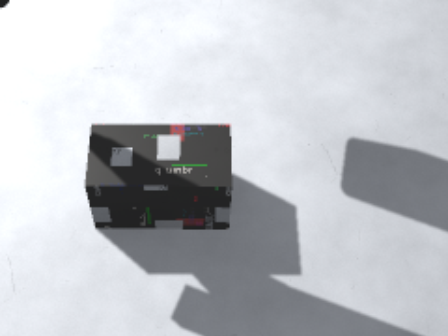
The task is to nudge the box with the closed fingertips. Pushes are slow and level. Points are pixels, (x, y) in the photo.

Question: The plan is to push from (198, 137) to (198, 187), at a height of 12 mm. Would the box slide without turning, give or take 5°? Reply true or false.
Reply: false
